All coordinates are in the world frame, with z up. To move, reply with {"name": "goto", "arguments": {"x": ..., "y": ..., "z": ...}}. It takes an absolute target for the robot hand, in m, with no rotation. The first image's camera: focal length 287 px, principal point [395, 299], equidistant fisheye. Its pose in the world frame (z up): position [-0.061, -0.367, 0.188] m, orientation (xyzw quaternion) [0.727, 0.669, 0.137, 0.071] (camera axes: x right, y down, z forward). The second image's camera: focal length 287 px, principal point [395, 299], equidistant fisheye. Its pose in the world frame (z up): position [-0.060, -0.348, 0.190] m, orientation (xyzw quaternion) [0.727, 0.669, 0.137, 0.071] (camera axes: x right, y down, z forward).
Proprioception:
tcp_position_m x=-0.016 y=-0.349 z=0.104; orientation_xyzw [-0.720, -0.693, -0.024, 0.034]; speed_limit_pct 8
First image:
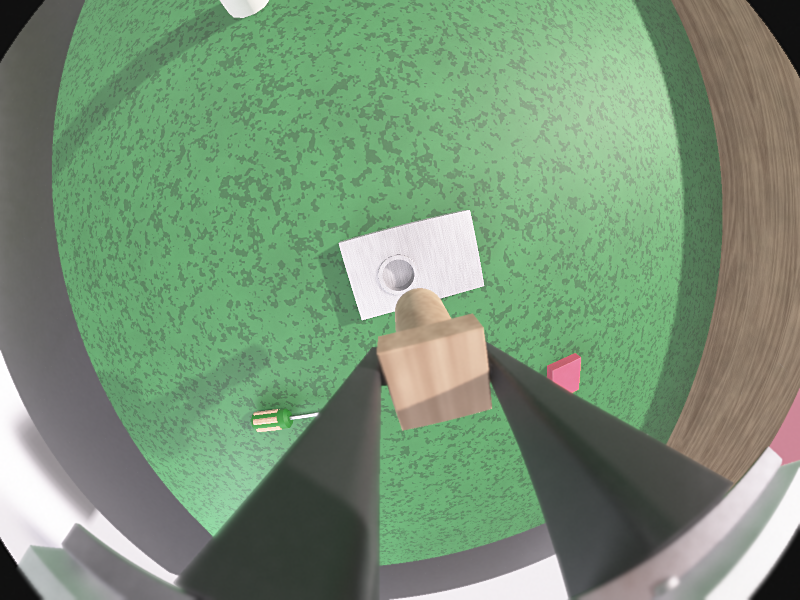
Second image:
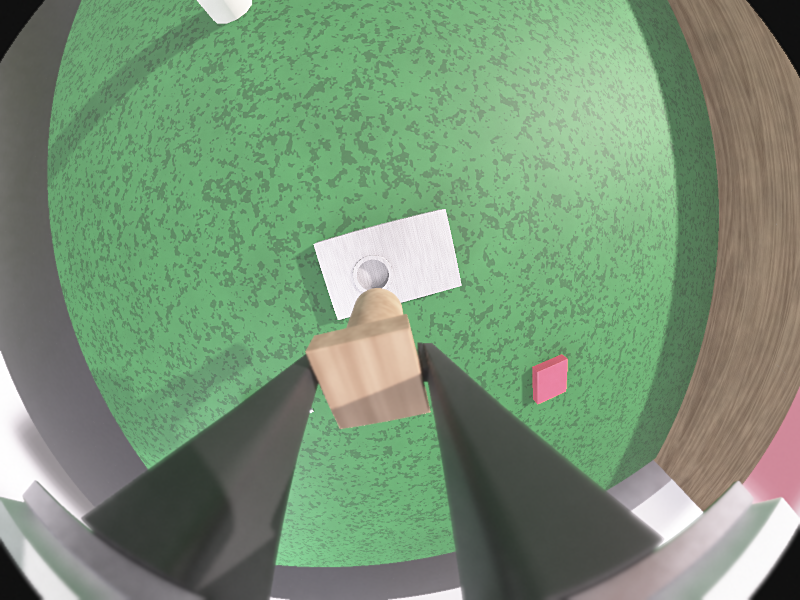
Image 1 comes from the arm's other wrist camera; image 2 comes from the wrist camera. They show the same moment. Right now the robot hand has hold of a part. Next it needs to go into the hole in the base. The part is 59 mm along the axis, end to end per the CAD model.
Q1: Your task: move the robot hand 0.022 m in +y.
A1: {"name": "goto", "arguments": {"x": -0.016, "y": -0.327, "z": 0.104}}
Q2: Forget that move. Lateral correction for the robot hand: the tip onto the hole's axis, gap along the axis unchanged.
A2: {"name": "goto", "arguments": {"x": -0.016, "y": -0.349, "z": 0.104}}
